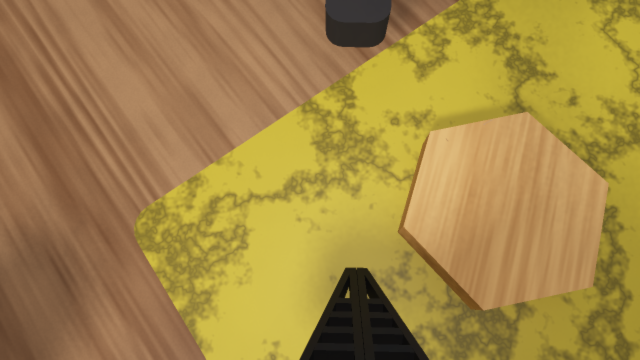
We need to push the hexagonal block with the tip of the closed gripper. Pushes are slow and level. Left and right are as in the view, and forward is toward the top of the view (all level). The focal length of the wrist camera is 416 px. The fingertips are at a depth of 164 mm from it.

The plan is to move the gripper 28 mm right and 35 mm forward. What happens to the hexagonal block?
It slides, and turns clockwise by about 20° (seen from above).

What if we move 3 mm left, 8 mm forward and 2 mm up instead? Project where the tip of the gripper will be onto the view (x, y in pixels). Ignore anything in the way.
(347, 253)

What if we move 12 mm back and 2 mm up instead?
(357, 303)

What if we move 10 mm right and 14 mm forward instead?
(379, 238)
